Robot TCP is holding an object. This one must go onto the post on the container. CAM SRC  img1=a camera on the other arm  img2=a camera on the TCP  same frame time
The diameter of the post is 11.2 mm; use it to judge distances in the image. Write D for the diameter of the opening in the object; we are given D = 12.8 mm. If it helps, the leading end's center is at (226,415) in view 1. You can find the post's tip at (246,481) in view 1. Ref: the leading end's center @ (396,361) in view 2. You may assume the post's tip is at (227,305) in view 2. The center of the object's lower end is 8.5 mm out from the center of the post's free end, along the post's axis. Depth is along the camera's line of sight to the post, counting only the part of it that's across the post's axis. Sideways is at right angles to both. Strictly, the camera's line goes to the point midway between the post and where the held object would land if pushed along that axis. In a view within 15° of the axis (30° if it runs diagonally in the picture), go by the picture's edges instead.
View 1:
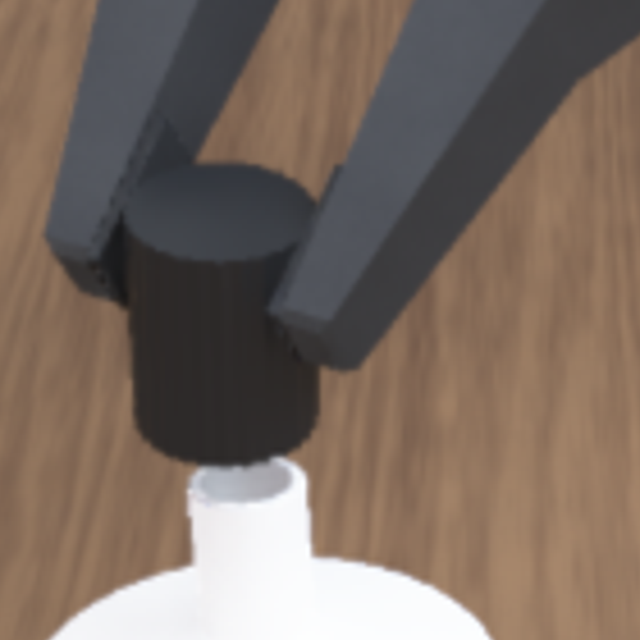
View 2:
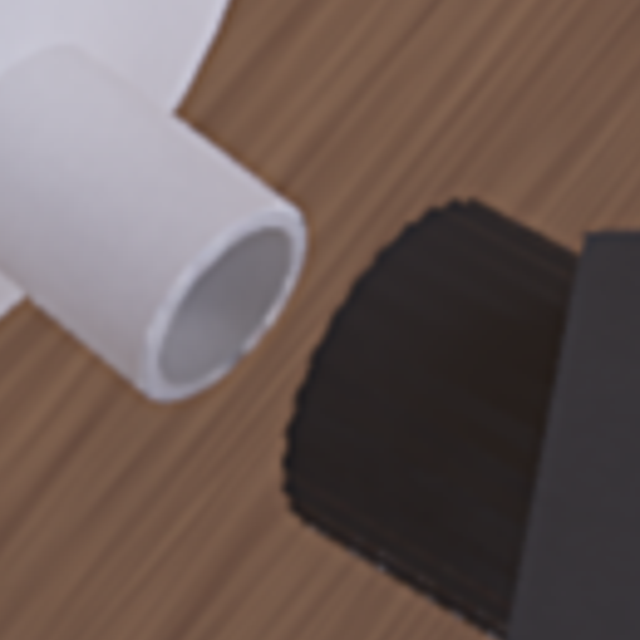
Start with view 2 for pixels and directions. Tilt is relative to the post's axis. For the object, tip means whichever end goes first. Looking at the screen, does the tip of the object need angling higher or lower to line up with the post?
Higher
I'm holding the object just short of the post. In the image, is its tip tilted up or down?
Down
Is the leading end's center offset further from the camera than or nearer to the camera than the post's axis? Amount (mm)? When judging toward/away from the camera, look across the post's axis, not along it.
1 mm further
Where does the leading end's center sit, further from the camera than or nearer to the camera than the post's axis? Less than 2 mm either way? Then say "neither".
neither
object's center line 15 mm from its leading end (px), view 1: (222,277)
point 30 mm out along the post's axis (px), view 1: (223,187)
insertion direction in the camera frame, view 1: [0.02, 0.83, 0.56]
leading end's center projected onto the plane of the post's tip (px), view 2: (272,264)
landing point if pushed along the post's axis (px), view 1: (233,495)
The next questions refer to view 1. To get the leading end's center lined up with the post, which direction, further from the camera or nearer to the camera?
further
